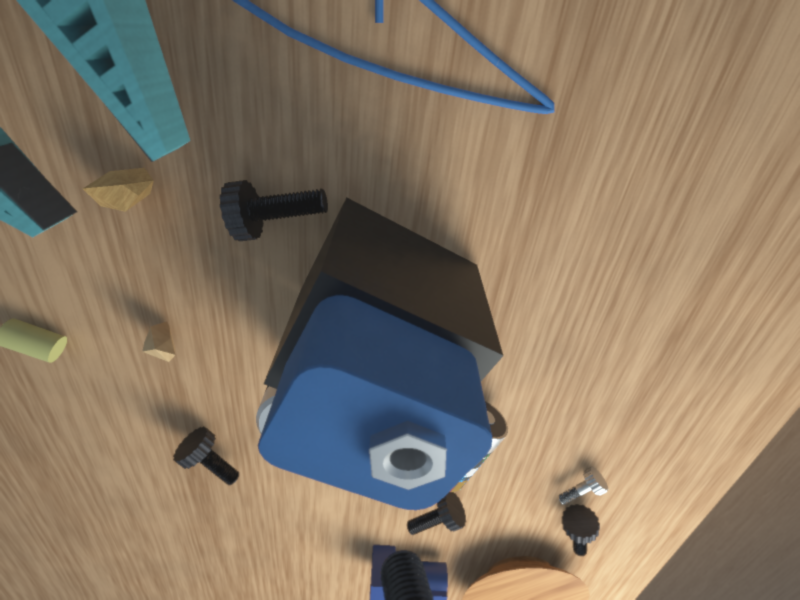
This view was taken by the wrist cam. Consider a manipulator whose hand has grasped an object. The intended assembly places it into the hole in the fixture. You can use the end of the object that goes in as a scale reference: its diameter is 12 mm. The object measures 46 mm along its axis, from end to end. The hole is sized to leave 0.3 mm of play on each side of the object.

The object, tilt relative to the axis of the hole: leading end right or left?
left

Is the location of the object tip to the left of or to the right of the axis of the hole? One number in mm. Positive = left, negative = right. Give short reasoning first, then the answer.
Leading end at (401, 569), hole at (408, 464)
Gap along the axis ≈ 32.2 mm
Pushed straight in, it lands at (402, 466)
Its miss has a component of 5.4 px left
Scale that way ≈ 3.01 px/mm
Offset = 5.4 / 3.01 = 1.8 mm
So: +1.8

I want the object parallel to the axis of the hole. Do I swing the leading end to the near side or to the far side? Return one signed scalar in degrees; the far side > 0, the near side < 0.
-27

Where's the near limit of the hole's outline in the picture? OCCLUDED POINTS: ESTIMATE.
(408, 451)

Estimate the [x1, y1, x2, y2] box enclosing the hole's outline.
[389, 451, 426, 475]

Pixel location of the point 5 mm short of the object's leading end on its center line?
(404, 582)

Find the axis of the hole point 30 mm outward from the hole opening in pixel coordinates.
(408, 558)

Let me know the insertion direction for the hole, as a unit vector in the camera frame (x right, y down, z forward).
[0.01, -0.54, 0.84]

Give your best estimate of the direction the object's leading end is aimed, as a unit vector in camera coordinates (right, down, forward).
[-0.16, -0.09, 0.98]

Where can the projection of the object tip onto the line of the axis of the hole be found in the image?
(408, 566)

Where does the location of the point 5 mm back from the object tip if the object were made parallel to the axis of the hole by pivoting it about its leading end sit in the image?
(401, 589)
